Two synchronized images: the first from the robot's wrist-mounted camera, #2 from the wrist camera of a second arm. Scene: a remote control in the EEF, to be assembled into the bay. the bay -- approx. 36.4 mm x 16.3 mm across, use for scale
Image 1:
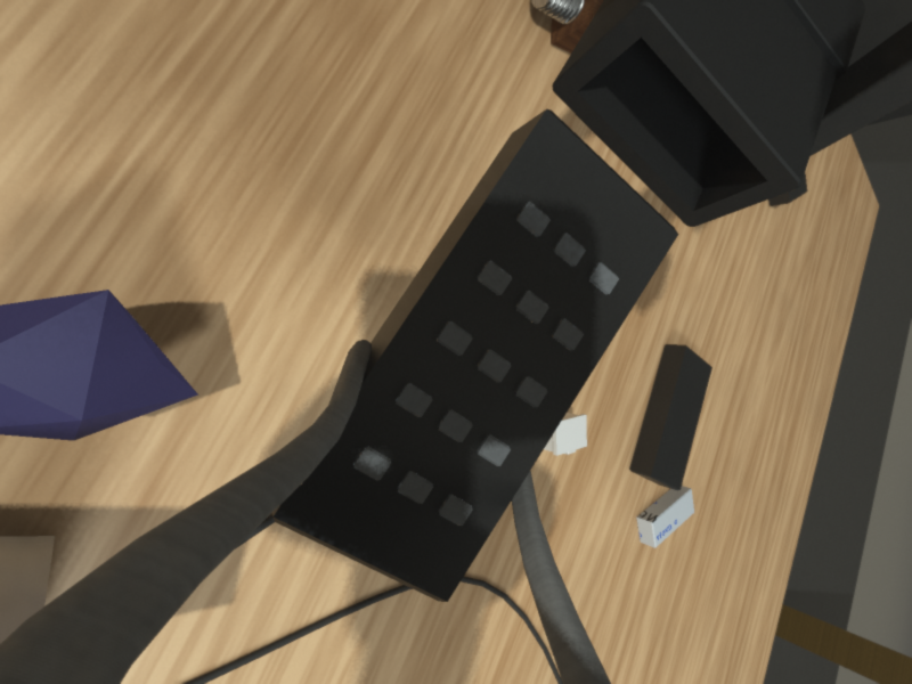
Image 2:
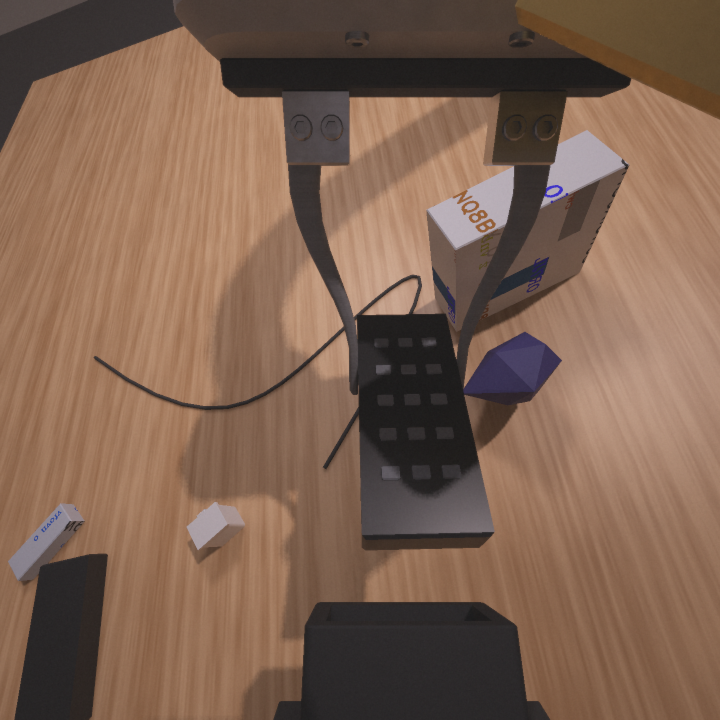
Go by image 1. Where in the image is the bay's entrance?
(670, 135)
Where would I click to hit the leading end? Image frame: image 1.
(597, 178)
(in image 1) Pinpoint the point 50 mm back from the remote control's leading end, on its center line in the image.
(452, 401)
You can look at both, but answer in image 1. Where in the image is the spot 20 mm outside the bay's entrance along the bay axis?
(635, 212)
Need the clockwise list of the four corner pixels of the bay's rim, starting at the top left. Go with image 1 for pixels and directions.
(577, 91), (641, 36), (767, 181), (693, 211)
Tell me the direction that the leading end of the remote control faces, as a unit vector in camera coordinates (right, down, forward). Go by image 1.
[0.55, -0.83, 0.08]
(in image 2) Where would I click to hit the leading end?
(425, 544)
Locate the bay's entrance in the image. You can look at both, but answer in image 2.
(405, 612)
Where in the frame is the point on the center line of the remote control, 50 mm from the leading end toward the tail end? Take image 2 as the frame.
(407, 388)
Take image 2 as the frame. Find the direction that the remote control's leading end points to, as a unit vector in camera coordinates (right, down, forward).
[0.02, 0.79, -0.62]
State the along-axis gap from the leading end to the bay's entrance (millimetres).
14.4 mm
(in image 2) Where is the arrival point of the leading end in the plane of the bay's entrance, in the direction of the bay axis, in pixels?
(429, 606)
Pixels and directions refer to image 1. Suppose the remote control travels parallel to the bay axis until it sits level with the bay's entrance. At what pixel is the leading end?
(623, 127)
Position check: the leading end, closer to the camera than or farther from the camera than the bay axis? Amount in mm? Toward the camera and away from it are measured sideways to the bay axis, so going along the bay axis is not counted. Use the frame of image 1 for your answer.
Farther, 2.2 mm
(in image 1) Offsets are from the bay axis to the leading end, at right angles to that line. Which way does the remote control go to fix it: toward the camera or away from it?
Toward the camera, 2.2 mm.
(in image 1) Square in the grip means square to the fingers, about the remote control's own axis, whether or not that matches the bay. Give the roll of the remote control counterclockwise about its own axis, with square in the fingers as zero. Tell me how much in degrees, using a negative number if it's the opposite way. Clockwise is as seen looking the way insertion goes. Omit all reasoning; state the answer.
0
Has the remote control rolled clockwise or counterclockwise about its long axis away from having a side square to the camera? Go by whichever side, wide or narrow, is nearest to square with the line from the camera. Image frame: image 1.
Clockwise
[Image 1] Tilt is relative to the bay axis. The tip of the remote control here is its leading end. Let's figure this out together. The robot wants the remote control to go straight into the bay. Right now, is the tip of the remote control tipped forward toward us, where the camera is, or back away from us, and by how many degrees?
Forward toward us, 14 degrees.
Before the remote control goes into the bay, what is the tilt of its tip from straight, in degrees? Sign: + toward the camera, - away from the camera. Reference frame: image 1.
+14°
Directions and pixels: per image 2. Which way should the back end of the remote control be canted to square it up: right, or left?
It should be canted right.
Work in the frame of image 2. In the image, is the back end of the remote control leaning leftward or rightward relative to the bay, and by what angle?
Leftward, 3°
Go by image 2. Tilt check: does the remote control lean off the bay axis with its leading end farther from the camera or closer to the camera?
Closer
